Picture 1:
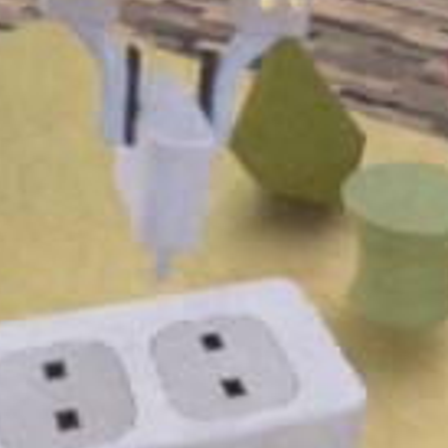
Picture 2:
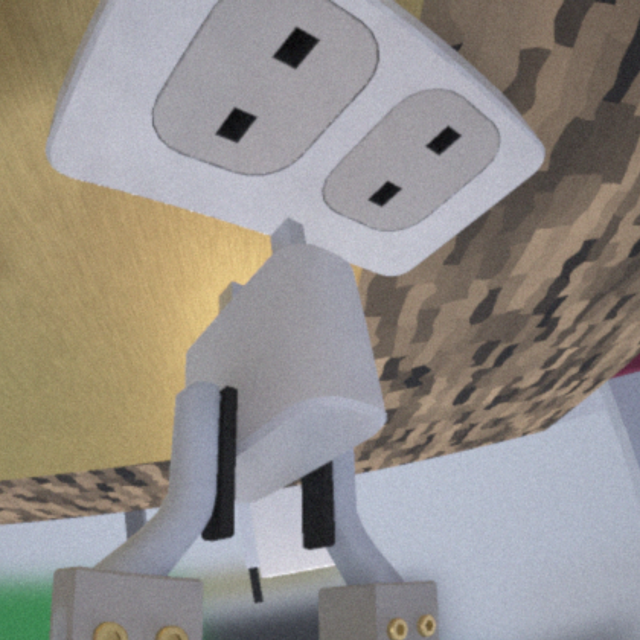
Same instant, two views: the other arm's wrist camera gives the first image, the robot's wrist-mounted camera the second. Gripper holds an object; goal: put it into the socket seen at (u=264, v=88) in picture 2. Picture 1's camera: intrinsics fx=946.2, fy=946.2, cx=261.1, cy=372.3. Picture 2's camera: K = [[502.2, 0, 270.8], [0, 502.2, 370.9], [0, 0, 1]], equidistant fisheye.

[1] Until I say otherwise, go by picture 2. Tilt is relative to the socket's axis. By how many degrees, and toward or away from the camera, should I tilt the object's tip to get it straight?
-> 8 degrees, toward the camera.
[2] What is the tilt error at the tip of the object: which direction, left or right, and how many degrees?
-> Right, 4°
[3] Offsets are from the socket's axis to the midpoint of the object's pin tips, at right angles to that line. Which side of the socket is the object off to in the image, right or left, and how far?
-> Left, 10 mm
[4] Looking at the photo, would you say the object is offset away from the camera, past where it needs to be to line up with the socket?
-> Yes
